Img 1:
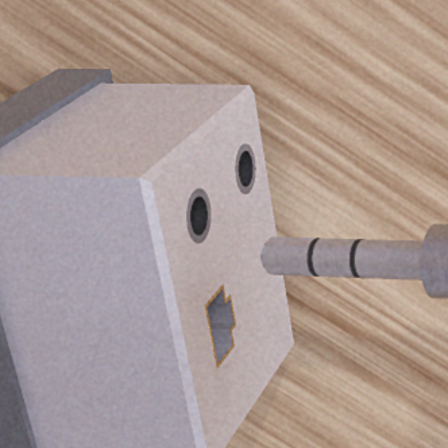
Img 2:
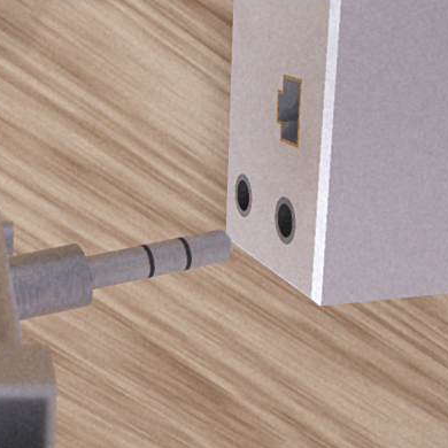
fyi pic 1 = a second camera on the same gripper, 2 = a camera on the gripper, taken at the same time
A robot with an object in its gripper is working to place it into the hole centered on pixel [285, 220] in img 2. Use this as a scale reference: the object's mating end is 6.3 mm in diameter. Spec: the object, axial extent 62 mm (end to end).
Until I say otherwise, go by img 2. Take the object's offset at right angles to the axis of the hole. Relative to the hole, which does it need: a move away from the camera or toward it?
away

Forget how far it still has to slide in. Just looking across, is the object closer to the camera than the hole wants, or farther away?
closer

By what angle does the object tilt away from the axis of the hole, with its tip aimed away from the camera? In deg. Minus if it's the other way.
6

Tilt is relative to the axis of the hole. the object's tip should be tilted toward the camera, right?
yes

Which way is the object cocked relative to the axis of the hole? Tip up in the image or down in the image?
Up

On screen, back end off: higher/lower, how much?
Lower, 6°
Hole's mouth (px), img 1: [199, 215]
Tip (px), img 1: [267, 255]
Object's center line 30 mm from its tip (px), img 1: [435, 261]
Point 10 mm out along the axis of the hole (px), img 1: [252, 217]
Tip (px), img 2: [226, 244]
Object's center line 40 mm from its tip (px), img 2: [29, 285]
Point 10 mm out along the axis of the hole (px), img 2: [238, 224]
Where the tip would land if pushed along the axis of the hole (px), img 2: [316, 236]
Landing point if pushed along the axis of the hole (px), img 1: [165, 252]

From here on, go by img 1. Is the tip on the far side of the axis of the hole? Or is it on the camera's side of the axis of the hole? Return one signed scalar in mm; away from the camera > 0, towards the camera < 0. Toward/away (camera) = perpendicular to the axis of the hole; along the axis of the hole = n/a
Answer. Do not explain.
-12.2

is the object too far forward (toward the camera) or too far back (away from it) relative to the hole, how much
too far forward, 12.2 mm

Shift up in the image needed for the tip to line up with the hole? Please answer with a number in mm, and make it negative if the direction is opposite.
6.5

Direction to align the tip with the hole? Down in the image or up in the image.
Up
